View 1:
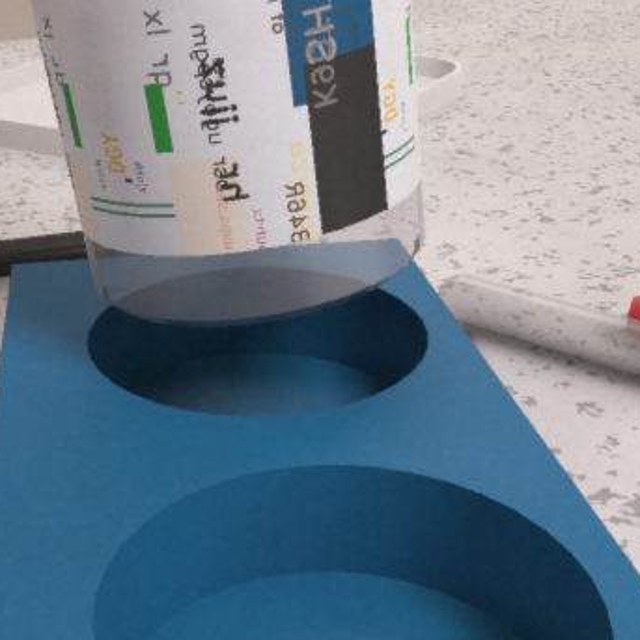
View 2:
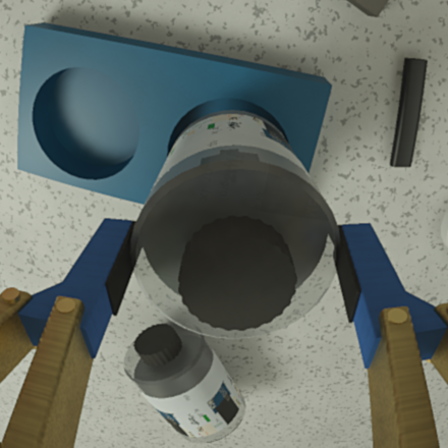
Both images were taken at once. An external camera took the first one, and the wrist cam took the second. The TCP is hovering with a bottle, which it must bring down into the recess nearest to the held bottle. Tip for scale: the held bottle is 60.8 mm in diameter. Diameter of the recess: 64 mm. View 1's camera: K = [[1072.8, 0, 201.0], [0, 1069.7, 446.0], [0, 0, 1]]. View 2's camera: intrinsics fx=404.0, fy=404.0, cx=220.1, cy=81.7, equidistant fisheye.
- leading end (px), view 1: (258, 260)
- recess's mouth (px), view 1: (256, 331)
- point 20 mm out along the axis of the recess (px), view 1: (255, 230)
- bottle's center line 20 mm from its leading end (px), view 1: (242, 153)
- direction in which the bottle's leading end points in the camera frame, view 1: [0.16, 0.85, 0.50]
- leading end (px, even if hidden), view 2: (231, 171)
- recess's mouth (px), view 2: (228, 158)
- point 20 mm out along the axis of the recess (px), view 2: (226, 174)
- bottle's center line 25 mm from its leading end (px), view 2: (232, 188)
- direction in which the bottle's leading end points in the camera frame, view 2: [0.01, -0.09, 1.00]
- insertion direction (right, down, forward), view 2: [0.07, -0.20, 0.98]
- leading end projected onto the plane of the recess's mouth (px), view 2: (232, 160)
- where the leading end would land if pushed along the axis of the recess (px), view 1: (258, 326)
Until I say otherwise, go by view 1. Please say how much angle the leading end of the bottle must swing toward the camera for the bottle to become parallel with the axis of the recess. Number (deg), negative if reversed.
-1
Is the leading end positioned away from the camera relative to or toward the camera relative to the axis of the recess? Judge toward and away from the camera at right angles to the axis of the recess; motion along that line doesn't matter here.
away
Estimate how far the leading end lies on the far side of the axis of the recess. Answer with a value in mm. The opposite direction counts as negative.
2.4
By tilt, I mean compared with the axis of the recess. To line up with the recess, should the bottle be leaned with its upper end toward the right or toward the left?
Its upper end should be leaned toward the right.
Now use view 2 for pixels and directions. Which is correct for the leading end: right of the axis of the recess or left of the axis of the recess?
right
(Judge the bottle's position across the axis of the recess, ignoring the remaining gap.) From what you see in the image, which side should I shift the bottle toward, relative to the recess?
The left
